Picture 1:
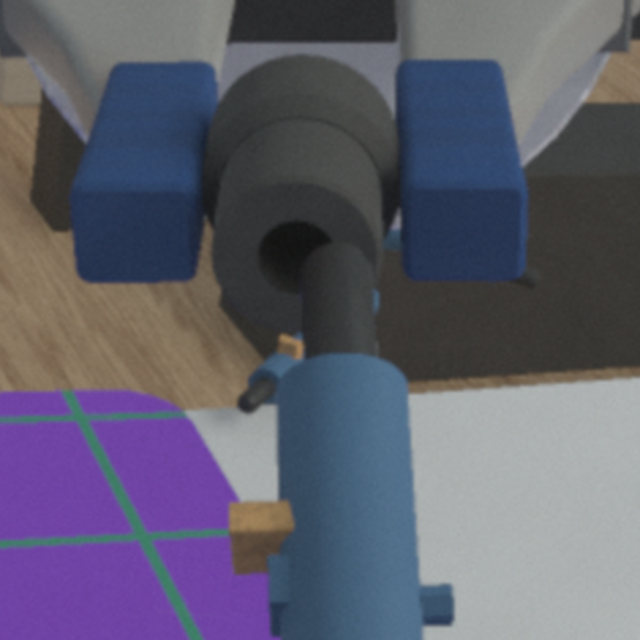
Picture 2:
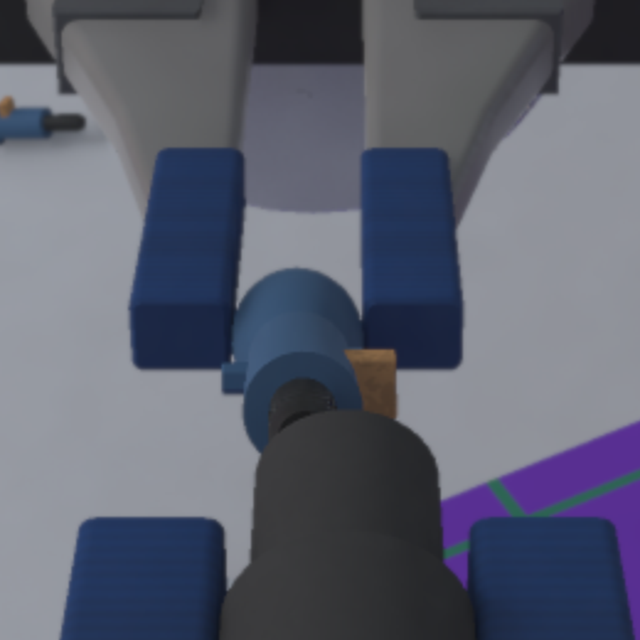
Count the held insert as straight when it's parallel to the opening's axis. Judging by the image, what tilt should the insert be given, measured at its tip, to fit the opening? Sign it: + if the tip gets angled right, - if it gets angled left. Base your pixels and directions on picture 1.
3°

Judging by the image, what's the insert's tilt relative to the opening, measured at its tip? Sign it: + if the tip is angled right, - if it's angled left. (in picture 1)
-3°

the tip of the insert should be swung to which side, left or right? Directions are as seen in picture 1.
right

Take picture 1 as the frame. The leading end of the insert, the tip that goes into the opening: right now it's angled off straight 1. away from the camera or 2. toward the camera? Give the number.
2

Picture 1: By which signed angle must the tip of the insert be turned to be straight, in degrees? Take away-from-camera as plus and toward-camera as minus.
+29°

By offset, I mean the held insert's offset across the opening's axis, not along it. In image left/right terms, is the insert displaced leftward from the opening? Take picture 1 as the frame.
No

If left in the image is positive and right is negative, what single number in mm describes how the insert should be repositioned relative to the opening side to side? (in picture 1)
+2.7 mm

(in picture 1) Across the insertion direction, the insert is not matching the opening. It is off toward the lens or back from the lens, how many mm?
Toward the lens, 1.1 mm.

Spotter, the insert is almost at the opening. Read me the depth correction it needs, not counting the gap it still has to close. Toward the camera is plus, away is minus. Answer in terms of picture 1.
-1.1 mm
